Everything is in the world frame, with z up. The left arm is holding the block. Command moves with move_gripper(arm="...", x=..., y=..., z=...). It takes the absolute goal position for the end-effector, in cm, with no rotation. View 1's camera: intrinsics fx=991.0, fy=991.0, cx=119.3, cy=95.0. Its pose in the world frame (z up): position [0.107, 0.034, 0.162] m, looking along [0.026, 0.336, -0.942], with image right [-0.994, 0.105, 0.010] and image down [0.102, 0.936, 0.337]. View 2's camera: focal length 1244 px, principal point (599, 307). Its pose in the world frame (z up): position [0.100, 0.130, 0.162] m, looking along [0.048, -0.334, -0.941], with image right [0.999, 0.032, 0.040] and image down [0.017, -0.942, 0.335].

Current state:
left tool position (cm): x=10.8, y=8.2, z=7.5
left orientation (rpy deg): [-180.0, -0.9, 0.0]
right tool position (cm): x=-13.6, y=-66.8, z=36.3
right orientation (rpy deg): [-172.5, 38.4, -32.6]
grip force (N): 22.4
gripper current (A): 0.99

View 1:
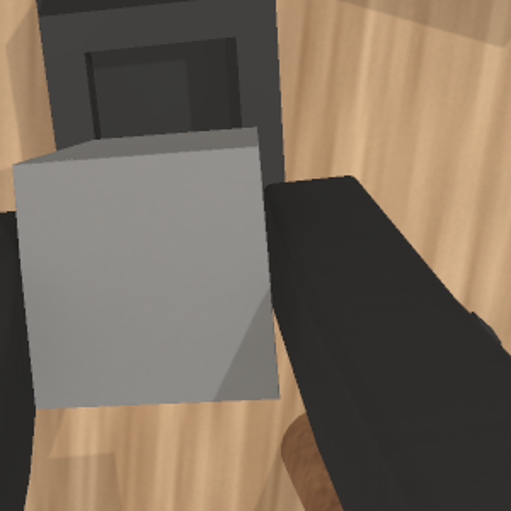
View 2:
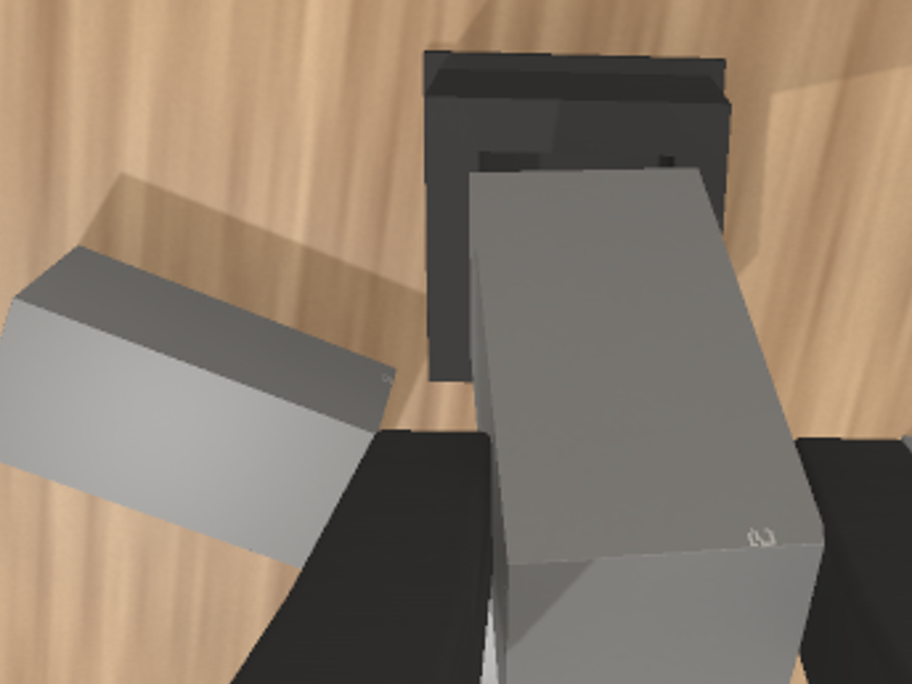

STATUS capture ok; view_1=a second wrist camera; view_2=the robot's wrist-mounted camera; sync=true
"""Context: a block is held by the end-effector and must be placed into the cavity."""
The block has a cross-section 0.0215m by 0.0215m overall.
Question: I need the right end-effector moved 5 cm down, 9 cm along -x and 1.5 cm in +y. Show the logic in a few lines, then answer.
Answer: Now at x=-13.6, y=-66.8, z=36.3
Move by x=-9.0, y=1.5, z=-5.0
x: -13.6 - 9.0 = -22.6
y: -66.8 + 1.5 = -65.3
z: 36.3 - 5.0 = 31.3
Answer: move_gripper(arm="right", x=-22.6, y=-65.3, z=31.3)
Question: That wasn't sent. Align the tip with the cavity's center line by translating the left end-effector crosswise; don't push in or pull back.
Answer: move_gripper(arm="left", x=10.8, y=7.7, z=7.5)
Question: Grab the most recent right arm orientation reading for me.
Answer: [-172.5, 38.4, -32.6]
